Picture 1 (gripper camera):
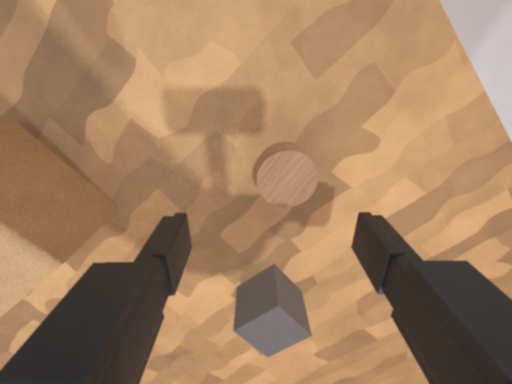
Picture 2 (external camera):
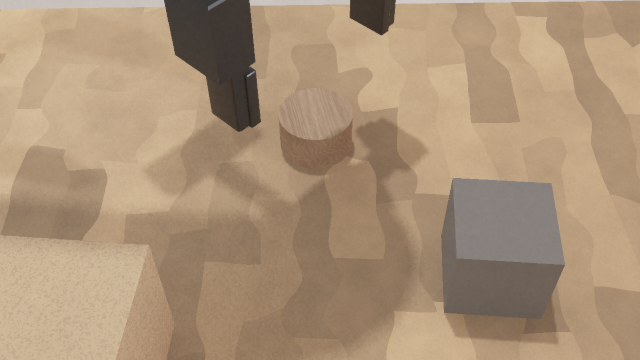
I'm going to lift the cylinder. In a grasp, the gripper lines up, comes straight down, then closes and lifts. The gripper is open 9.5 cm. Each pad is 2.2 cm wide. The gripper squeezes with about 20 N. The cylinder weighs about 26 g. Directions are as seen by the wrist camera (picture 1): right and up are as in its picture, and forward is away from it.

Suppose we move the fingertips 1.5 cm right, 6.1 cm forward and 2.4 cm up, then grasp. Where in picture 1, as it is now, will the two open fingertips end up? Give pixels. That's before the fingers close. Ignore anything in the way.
[227, 190] and [342, 189]

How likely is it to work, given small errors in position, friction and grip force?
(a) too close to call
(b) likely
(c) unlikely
b

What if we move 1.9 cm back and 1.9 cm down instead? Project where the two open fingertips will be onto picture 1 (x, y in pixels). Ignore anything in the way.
[179, 276] and [369, 275]

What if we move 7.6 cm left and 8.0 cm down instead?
[57, 370] and [222, 368]

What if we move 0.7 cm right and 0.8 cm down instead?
[201, 245] and [365, 244]

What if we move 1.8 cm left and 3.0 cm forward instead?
[175, 224] and [310, 223]
